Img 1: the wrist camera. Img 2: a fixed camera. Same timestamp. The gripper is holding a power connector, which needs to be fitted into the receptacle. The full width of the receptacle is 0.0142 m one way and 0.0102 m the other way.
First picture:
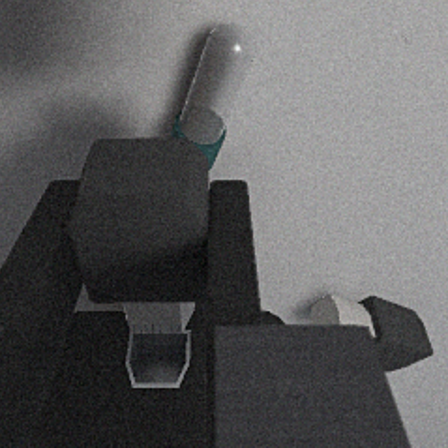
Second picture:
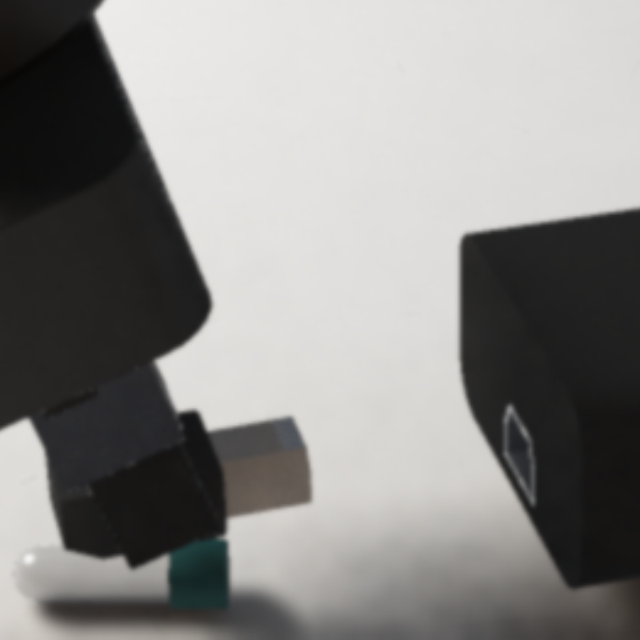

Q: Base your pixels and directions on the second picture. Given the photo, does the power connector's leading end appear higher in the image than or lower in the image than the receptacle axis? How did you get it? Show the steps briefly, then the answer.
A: Tip at (301, 455), receptacle at (519, 450)
Gap along the axis ≈ 37.5 mm
Pushed straight in, it lands at (513, 421)
Its miss has a component of 30.2 px toward the top of the picture
Scale that way ≈ 5.94 px/mm
Offset = 30.2 / 5.94 = 5.1 mm
Final answer: higher
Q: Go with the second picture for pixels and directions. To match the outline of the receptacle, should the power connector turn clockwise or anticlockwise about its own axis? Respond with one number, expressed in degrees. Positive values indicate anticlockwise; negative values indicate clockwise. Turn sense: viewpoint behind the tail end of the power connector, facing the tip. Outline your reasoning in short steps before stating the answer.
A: Across its tip, its midline runs from (300, 431) to (302, 479)
Matched to the receptacle, that would run from (300, 431) to (302, 479)
So it's rolled about 0°
Final answer: 0
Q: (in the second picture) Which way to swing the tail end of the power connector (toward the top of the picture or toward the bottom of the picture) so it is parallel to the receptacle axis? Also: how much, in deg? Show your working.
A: Tip at (301, 455)
30 mm back along its center line: (128, 486)
If it were straight, that would be at (127, 483)
The difference has a component of 3.6 px toward the bottom of the picture
At about 6.08 px/mm, that's 3.6 / 6.08 = 0.6 mm
Its tail end leans asin(0.6 / 30) = 1° that way, so its tip points toward the top of the picture
Final answer: 1 degree up
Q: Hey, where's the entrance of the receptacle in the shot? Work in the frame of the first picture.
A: (158, 357)
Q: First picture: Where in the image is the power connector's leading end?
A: (159, 305)
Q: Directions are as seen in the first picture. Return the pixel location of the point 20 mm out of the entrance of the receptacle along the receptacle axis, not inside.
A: (152, 322)
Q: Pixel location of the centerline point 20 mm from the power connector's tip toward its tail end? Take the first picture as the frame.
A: (151, 249)
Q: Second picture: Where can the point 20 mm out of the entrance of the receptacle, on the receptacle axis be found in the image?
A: (407, 469)
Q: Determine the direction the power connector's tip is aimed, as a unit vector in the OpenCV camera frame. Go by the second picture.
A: [0.97, -0.14, 0.17]
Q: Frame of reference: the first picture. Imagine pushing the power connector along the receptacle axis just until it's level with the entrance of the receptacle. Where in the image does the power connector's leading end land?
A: (170, 376)
